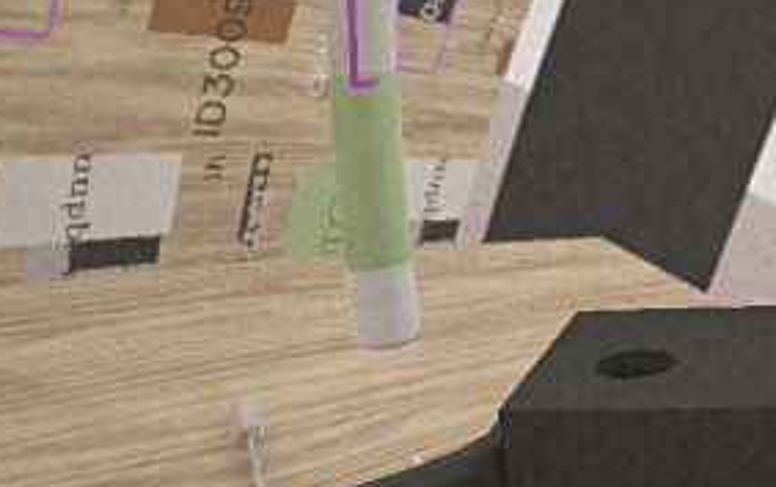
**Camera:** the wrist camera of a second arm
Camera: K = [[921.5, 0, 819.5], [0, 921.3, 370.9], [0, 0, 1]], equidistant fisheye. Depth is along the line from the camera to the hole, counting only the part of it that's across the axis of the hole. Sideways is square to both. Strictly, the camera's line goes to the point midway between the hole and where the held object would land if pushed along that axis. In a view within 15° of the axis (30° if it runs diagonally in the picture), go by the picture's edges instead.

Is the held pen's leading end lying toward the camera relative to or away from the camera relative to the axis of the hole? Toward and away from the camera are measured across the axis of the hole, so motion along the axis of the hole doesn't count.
Away
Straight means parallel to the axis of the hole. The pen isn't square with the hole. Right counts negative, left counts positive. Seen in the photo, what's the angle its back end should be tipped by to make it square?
2°
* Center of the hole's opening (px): (635, 363)
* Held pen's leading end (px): (387, 343)
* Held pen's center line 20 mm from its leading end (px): (369, 174)
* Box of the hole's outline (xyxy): [594, 349, 676, 378]
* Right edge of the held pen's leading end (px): (412, 340)
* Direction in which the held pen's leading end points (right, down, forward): [-0.01, 0.94, 0.34]
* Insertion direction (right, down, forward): [0.02, 0.93, 0.36]
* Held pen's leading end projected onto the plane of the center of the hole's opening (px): (389, 351)
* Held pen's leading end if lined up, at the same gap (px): (634, 354)
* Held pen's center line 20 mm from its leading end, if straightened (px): (363, 175)
